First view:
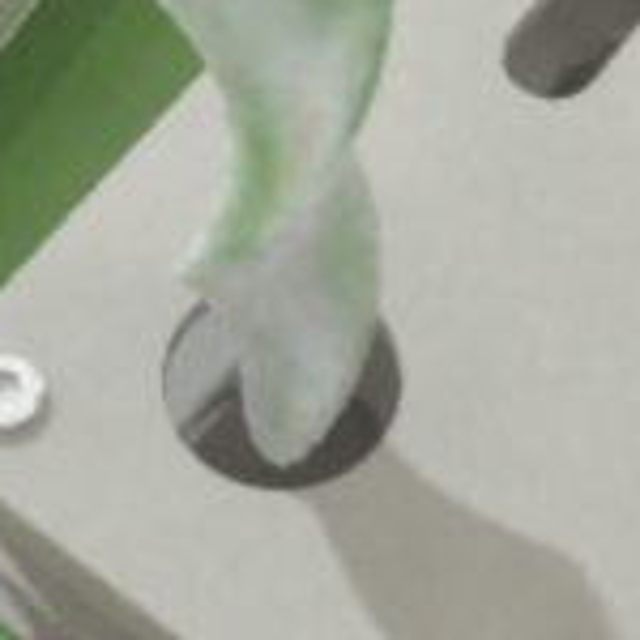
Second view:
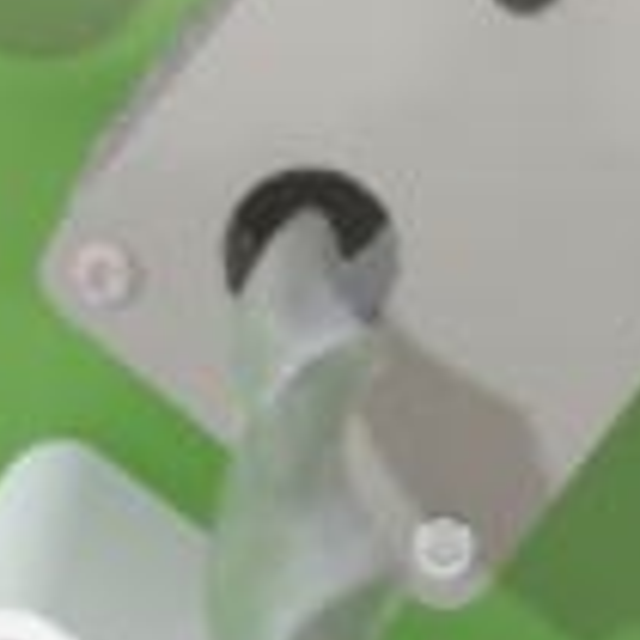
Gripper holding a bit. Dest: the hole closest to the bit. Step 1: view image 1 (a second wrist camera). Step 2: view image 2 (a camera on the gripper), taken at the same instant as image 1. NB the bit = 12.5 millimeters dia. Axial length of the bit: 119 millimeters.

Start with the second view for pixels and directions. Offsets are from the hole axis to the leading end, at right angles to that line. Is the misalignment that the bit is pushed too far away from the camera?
Yes
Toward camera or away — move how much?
1 mm toward the camera.
